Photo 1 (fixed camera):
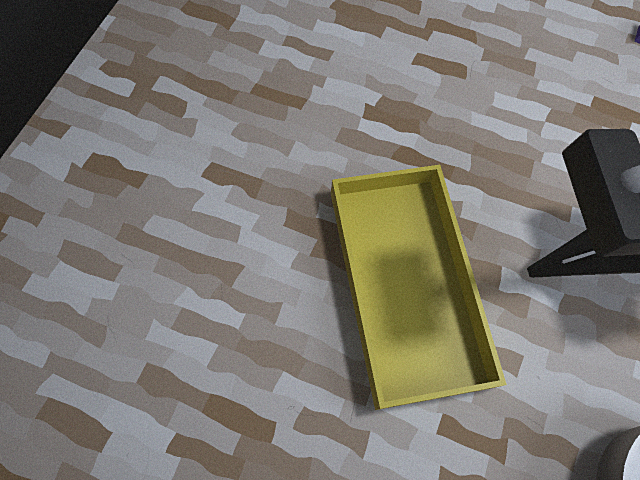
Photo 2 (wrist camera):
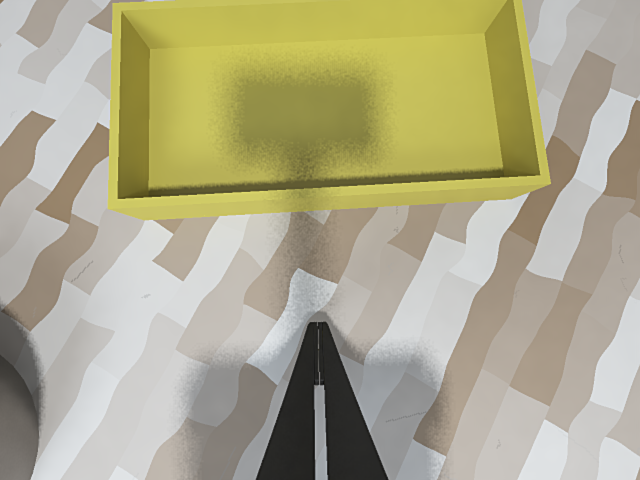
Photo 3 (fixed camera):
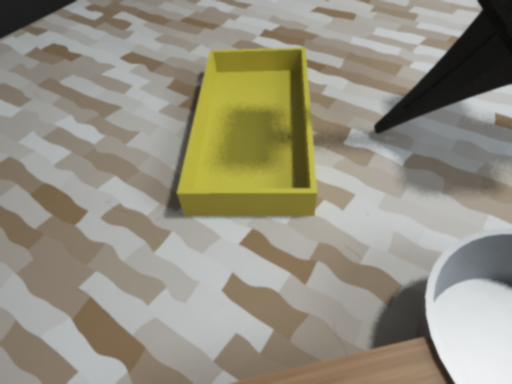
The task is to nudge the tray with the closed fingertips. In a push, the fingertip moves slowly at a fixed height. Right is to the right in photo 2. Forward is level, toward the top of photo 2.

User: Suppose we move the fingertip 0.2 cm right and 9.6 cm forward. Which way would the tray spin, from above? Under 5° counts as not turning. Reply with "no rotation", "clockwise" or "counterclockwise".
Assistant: no rotation

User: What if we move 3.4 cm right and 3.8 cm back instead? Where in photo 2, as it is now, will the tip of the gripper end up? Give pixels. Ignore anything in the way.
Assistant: (392, 410)

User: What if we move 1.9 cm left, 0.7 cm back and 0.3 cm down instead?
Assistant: (278, 337)

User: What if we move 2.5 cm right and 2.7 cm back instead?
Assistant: (372, 384)
